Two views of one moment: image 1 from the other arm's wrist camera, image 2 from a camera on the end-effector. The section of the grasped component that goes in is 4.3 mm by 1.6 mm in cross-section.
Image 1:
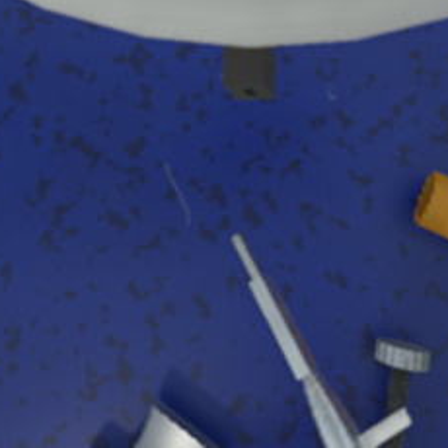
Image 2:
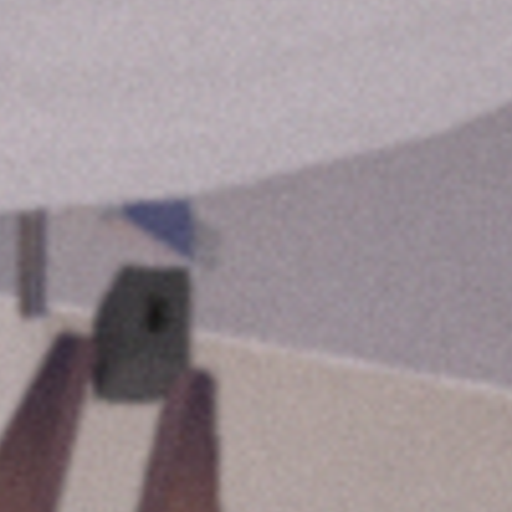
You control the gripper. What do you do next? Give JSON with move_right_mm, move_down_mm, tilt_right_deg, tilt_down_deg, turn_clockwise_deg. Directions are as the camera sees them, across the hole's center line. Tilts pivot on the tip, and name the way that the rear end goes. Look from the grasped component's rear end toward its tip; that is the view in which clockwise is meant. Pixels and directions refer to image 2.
{"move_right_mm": -1.5, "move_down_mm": 0.7, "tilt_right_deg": 31, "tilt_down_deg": 2, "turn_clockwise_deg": 2}
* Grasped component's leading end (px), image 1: (237, 236)
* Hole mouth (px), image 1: (249, 92)
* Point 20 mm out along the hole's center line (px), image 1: (245, 212)
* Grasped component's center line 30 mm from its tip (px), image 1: (338, 431)
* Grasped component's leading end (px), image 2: (212, 249)
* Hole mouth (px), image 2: (156, 313)
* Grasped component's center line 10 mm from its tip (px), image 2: (168, 220)
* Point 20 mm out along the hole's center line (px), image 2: (189, 265)
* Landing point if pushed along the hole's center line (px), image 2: (170, 306)
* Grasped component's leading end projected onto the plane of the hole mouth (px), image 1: (243, 93)

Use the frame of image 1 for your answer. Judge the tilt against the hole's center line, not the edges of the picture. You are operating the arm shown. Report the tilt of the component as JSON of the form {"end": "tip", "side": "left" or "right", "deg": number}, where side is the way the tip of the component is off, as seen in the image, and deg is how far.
{"end": "tip", "side": "left", "deg": 30.5}
